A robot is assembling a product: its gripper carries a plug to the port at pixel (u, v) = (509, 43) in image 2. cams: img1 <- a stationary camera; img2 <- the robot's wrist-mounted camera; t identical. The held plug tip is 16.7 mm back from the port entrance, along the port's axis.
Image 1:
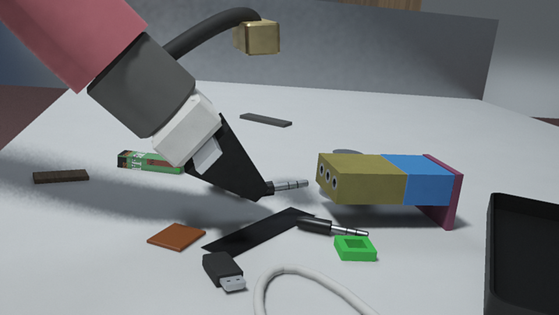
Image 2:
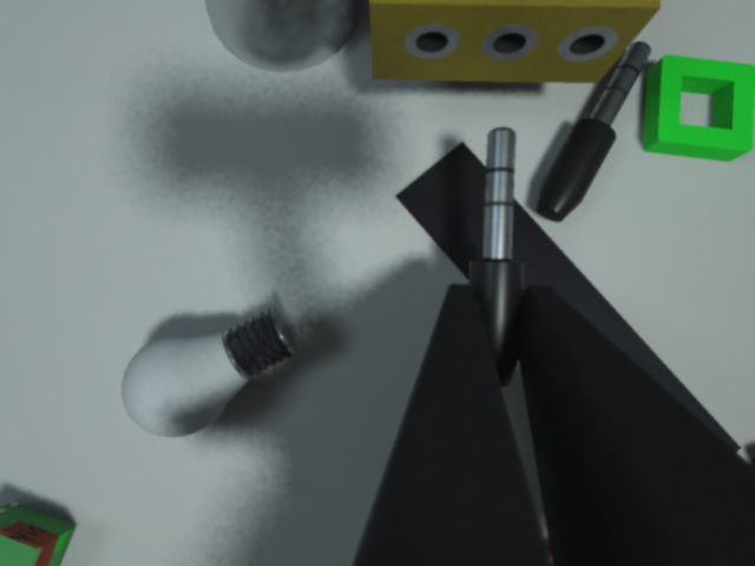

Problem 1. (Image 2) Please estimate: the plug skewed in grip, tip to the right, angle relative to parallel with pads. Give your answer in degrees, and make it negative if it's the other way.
0
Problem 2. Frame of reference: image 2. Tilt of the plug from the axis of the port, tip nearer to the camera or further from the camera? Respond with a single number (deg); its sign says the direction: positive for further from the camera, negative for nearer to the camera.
-9
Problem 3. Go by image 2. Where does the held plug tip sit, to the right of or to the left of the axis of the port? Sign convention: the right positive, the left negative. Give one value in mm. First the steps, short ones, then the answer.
Tip at [501, 129], port at [509, 43]
Gap along the axis ≈ 16.7 mm
Pushed straight in, it lands at [501, 61]
Its miss has a component of 8.5 px to the left
Scale that way ≈ 4.68 px/mm
Offset = 8.5 / 4.68 = 1.8 mm
=> -1.8
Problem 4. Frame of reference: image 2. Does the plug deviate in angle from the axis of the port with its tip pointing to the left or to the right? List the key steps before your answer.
Tip at [501, 129]
50 mm back along its center line: [493, 349]
If it were straight, that would be at [504, 353]
The difference has a component of 11.7 px to the left
At about 4.67 px/mm, that's 11.7 / 4.67 = 2.5 mm
Its back end leans asin(2.5 / 50) = 3° that way, so its tip points to the right
=> Right
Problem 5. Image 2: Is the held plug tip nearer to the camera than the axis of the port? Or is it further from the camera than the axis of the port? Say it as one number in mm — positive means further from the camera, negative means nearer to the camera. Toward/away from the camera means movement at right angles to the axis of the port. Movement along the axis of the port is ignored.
6.2
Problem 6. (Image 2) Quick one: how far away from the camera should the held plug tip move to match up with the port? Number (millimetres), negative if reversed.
-6.2
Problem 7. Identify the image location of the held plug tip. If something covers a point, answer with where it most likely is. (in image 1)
[307, 183]
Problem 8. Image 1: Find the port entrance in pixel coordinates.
[327, 176]
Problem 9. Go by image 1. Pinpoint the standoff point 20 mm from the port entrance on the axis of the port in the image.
[305, 175]
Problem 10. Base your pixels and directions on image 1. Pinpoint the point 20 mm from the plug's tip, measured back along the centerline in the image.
[284, 186]
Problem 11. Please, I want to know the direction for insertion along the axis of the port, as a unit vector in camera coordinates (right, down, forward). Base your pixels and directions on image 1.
[0.97, 0.03, 0.25]
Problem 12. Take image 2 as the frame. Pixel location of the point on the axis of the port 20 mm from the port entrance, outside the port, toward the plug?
[510, 131]
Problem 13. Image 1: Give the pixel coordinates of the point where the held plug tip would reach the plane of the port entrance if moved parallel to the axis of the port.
[326, 183]
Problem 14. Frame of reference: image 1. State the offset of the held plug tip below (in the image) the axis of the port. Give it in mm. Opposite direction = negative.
6.0
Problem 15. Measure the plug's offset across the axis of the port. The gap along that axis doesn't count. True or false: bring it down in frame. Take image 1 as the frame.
False
